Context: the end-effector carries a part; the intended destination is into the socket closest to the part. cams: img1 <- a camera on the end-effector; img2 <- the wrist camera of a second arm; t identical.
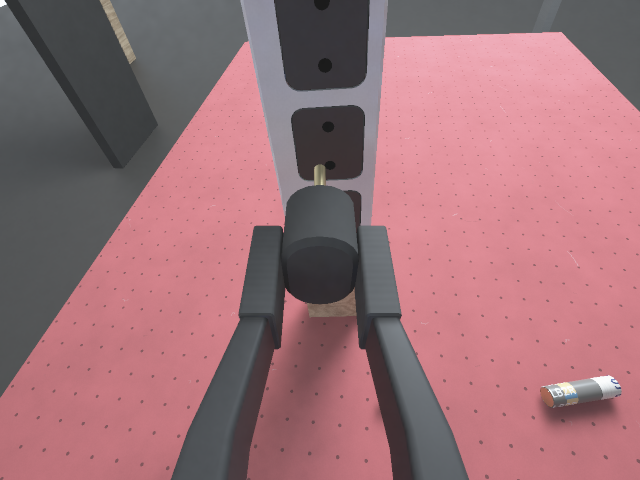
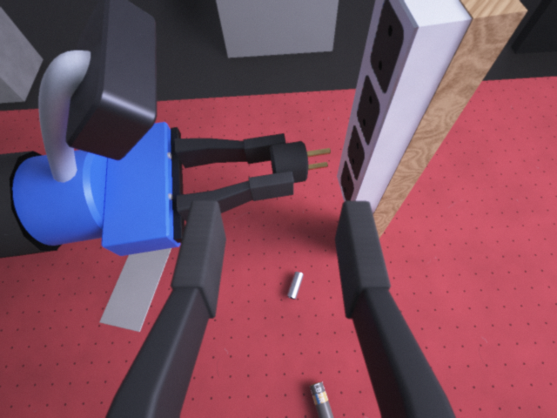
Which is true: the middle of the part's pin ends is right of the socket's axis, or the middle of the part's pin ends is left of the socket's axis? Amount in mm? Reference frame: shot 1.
4 mm left
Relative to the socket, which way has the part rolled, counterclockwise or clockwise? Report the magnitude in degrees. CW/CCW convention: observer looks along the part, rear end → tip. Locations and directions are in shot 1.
4° clockwise
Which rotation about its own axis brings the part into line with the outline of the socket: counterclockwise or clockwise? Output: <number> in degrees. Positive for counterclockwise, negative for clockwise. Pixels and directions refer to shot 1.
4
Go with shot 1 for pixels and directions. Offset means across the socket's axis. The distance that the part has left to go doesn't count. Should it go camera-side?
Yes.
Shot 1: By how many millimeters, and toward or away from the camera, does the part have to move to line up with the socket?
6 mm toward the camera.
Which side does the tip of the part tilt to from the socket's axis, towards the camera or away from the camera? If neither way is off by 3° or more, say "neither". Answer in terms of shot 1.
neither
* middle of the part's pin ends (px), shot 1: (319, 187)
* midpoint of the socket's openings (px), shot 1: (329, 147)
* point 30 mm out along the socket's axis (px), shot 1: (330, 195)
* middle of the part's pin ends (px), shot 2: (328, 157)
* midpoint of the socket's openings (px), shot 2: (355, 153)
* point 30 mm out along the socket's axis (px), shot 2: (315, 160)
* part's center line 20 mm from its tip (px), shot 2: (302, 161)
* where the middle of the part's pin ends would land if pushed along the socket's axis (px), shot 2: (352, 154)
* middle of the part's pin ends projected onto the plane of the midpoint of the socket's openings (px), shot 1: (319, 159)
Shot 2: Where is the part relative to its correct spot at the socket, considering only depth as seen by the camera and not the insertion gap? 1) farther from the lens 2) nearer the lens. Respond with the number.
1
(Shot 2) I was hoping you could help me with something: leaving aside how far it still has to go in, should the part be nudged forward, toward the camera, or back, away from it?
forward
